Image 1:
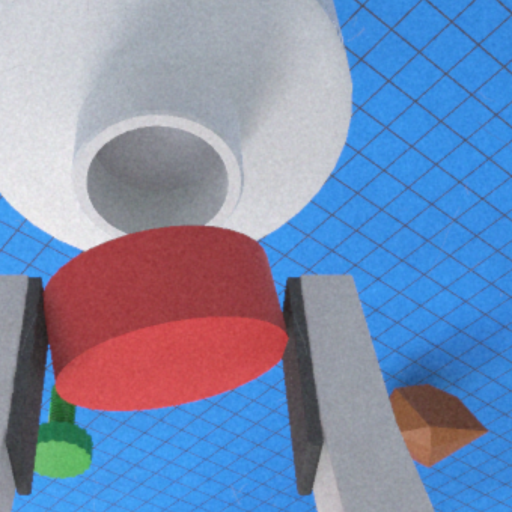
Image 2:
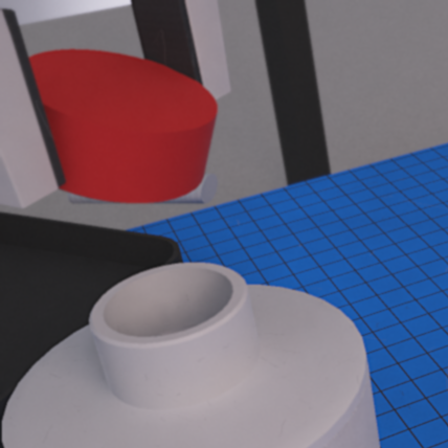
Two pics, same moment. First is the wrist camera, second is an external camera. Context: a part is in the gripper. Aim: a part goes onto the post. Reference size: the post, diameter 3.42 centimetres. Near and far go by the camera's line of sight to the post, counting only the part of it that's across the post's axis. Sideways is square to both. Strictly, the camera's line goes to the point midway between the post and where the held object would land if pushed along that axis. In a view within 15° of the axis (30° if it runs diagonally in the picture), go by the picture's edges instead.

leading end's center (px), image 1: (155, 284)
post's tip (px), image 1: (157, 186)
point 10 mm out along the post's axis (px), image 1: (157, 219)
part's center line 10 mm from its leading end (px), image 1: (167, 338)
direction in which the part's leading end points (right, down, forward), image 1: [-0.19, -0.91, 0.37]
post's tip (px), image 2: (168, 300)
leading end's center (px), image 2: (109, 157)
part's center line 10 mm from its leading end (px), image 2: (116, 113)
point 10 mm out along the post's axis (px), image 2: (158, 261)
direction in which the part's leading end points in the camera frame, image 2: [-0.30, 0.84, 0.46]
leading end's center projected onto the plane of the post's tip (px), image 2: (147, 295)
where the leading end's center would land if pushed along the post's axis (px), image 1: (156, 161)
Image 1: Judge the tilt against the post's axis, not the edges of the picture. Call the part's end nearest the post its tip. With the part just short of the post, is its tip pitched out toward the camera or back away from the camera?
Out toward the camera
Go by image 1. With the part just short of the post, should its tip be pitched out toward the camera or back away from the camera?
Back away from the camera
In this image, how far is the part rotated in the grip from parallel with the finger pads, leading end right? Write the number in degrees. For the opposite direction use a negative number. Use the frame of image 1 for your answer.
-10.8
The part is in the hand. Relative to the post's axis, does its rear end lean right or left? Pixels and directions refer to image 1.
right
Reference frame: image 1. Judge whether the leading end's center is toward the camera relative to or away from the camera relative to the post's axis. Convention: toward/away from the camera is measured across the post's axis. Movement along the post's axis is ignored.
toward
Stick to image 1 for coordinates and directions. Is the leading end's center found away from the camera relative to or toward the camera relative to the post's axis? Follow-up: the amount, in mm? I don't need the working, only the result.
6.0 mm toward
